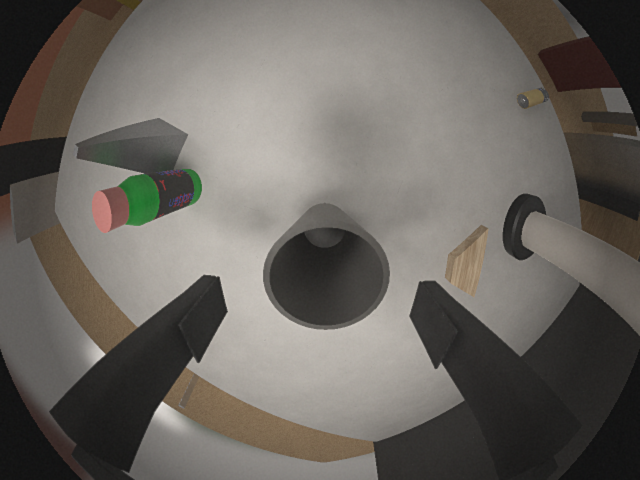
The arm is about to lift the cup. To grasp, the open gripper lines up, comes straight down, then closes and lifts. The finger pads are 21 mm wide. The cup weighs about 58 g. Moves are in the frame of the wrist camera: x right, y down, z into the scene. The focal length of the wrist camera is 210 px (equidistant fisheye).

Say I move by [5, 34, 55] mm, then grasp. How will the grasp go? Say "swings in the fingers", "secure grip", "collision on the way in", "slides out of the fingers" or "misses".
misses

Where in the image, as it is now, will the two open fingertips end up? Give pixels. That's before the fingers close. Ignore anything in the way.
[264, 320] and [386, 321]

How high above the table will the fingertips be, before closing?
73 mm
